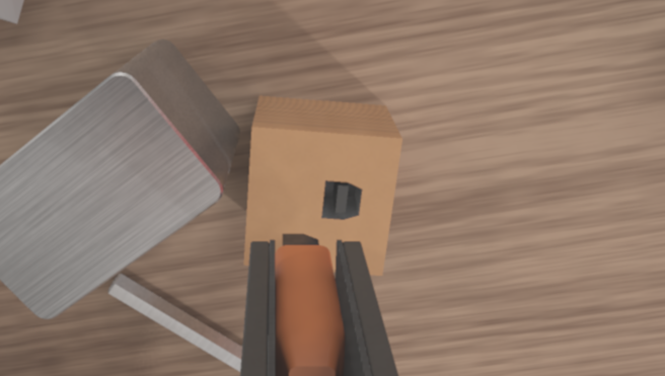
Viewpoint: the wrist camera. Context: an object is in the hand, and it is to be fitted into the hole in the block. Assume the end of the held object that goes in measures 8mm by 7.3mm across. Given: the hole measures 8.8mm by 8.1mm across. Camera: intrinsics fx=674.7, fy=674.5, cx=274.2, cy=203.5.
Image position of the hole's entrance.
x=342, y=201
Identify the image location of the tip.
x=300, y=251
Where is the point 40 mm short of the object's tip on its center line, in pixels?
x=309, y=367
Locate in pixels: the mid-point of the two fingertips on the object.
x=304, y=298
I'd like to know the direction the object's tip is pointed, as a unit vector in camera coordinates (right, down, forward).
[0.00, -0.37, 0.93]
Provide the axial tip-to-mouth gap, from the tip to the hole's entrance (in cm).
1.12 cm
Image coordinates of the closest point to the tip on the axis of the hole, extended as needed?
x=345, y=221
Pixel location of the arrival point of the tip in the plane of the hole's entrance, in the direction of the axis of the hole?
x=300, y=228
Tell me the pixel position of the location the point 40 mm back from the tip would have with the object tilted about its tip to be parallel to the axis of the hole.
x=300, y=369
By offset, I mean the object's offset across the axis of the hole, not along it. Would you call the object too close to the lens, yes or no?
No
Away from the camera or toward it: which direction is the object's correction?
Toward the camera.
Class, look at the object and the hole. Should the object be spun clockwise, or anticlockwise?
clockwise
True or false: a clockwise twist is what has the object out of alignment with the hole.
False
